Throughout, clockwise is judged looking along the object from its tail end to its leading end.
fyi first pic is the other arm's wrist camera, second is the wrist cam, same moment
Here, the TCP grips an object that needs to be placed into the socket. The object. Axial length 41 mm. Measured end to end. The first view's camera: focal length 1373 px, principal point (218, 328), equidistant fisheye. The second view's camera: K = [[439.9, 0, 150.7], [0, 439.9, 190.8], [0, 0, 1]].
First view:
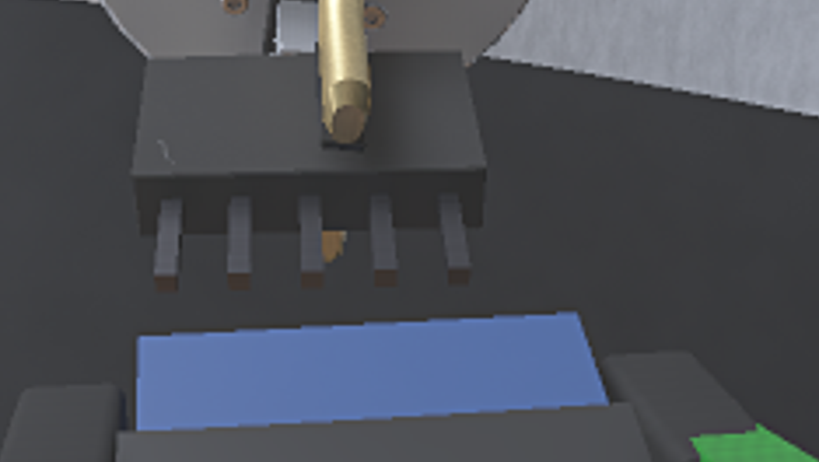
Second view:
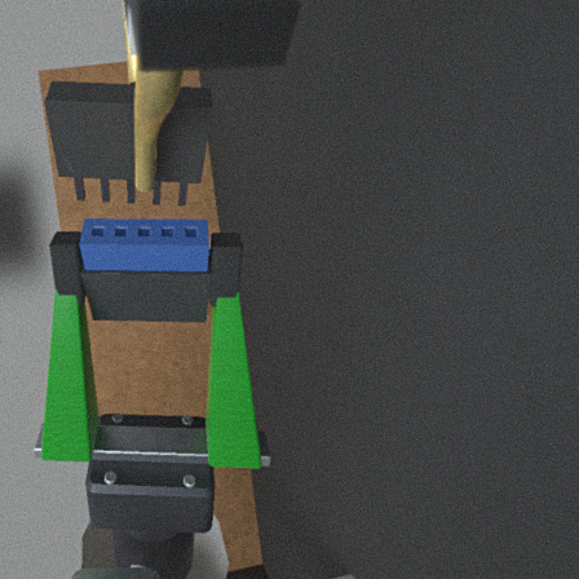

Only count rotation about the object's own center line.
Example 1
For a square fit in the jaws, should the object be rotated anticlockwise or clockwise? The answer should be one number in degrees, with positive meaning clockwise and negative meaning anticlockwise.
-9
